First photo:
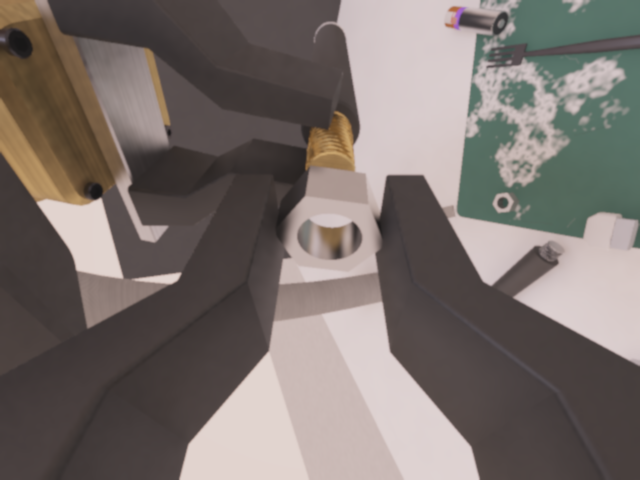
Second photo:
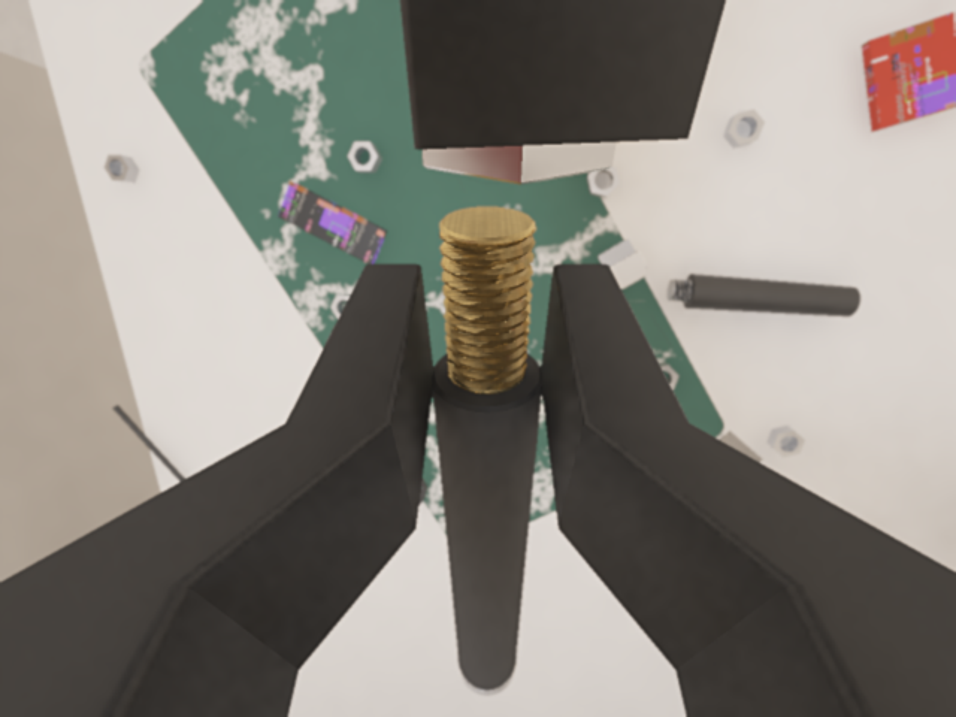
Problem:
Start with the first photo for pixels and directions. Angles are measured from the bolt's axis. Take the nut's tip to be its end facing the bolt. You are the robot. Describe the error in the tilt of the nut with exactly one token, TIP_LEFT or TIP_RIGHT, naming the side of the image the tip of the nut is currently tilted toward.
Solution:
TIP_RIGHT

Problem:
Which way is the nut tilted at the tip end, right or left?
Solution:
Right

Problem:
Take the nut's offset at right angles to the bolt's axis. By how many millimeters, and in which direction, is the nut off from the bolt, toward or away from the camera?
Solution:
3.2 mm away from the camera

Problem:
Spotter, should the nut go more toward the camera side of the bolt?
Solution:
Yes

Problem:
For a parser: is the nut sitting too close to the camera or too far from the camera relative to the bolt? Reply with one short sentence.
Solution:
It is too far from the camera.
